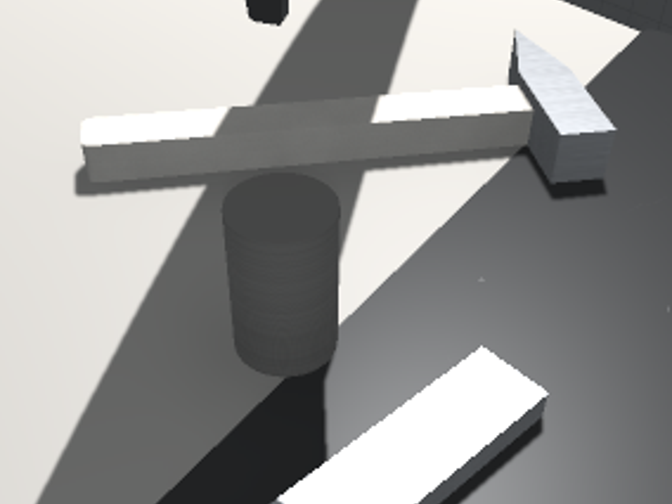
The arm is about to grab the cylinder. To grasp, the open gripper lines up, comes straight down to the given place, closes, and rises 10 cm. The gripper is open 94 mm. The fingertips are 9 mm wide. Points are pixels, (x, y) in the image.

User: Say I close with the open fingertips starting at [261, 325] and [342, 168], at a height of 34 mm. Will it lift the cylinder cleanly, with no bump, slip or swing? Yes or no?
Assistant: Yes
